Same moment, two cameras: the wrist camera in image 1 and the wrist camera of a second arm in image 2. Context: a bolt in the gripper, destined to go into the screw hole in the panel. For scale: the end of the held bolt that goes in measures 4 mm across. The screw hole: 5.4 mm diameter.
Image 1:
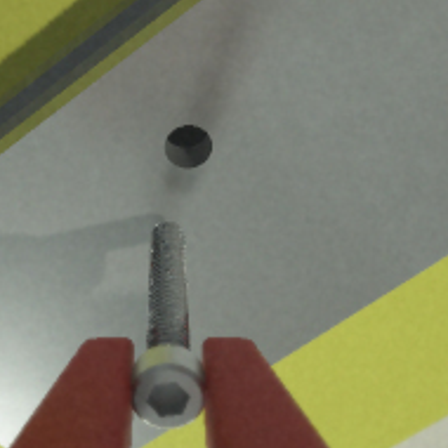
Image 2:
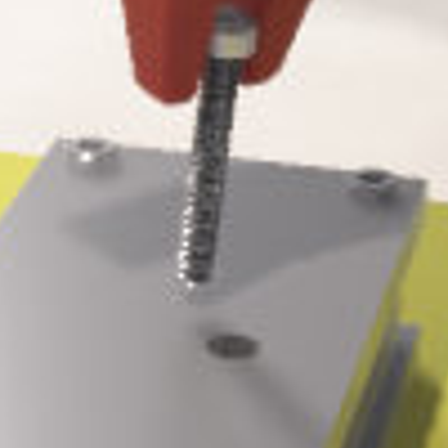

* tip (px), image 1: (167, 236)
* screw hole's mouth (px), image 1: (188, 146)
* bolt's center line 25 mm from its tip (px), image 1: (168, 365)
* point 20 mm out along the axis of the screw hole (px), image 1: (200, 245)
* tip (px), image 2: (193, 277)
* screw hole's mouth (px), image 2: (233, 346)
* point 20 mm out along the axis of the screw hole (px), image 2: (238, 164)
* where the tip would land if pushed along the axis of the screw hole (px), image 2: (192, 305)
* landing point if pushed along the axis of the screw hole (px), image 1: (166, 221)

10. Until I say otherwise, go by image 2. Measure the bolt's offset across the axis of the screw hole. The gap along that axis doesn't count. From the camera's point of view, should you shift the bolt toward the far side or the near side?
The near side

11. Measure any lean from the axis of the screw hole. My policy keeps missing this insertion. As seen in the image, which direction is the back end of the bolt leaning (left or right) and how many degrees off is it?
Right, 5 degrees

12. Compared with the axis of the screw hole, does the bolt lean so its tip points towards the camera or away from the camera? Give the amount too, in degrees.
away, 4 degrees

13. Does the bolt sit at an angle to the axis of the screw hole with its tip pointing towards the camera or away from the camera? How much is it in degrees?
away, 4 degrees

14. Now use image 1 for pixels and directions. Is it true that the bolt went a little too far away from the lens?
Yes

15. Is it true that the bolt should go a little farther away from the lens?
No
